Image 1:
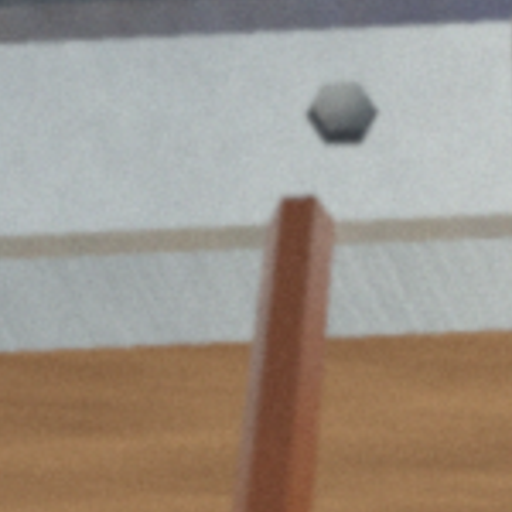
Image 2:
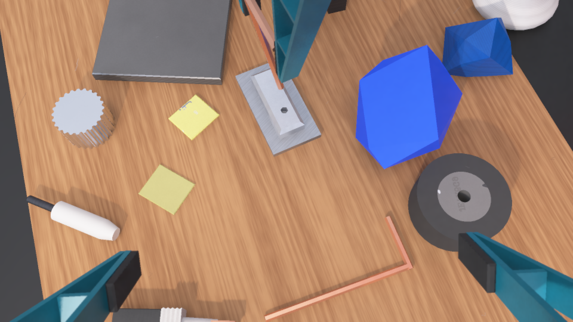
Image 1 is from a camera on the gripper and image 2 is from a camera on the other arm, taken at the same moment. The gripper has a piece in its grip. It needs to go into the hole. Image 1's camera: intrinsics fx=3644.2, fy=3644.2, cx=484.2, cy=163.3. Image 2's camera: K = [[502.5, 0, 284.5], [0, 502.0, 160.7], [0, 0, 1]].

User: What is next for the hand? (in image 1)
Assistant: Swing the piece's back end 9° up in the image, pivoting on its tip. Shift the piece 1.1 mm right and 0.9 mm up in the image. Then push it straight in.
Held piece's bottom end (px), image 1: (301, 221)
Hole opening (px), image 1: (341, 113)
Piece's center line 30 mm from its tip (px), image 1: (274, 480)
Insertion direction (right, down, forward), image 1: [0.00, -0.21, 0.98]
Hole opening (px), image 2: (284, 110)
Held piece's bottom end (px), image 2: (280, 87)
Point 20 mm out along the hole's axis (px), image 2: (283, 91)
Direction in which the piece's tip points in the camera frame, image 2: [0.16, 0.31, 0.94]
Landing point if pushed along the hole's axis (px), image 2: (281, 109)
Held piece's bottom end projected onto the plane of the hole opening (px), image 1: (322, 130)
